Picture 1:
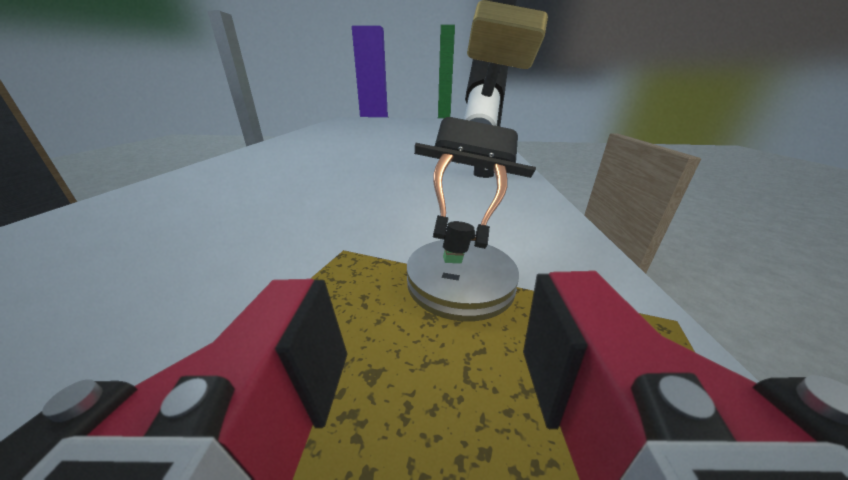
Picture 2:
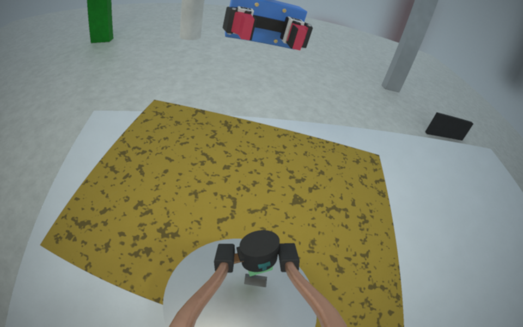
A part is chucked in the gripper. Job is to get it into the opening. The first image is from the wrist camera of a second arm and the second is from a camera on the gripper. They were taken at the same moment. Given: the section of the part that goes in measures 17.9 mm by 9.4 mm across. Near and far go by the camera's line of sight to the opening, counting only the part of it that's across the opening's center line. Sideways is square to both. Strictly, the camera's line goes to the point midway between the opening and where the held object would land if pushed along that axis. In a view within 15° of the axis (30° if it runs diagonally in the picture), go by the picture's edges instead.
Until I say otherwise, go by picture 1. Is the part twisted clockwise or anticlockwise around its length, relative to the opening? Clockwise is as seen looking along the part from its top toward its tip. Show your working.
Across its tip, its midline runs from (443, 260) to (460, 261)
Matched to the opening, that would run from (443, 258) to (460, 262)
So it's rolled about 23° anticlockwise
Answer: anticlockwise
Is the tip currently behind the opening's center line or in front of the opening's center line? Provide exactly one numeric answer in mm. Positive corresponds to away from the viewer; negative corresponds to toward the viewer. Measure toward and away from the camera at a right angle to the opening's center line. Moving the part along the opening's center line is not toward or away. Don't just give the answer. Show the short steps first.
Picture 1: tip at (452, 260), opening at (450, 276)
Picture 2: tip at (259, 268), opening at (255, 280)
Let g be the gap along the axis, d the offset away from picture 1's camera, and s the offset to the right in picture 1
s ≈ 0.3 mm
In picture 1 it looks 15.8 mm out along the axis: 0.81 g + 0.59 d = 15.8
In picture 2 it looks 9.8 mm out along the axis: 0.37 g - 0.85 d - 0.37 s = 9.8
Solving: g = 21.3 mm, d = -2.4 mm
Answer: -2.4
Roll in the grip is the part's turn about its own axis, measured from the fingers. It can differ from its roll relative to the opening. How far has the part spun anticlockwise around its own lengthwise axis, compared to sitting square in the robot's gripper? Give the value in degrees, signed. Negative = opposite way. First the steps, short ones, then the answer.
Across its tip, its midline runs from (443, 260) to (460, 261)
Square in the fingers, that would run from (443, 258) to (460, 262)
So it's rolled about 17° anticlockwise
Answer: 17
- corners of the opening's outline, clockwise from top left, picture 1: (443, 272), (460, 275), (458, 280), (441, 277)
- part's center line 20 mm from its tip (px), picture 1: (456, 243)
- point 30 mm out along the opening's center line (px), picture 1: (452, 251)
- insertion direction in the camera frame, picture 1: [-0.01, 0.87, 0.49]
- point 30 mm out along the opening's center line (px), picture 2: (261, 266)
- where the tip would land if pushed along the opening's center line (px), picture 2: (255, 277)
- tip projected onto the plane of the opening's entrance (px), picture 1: (450, 277)
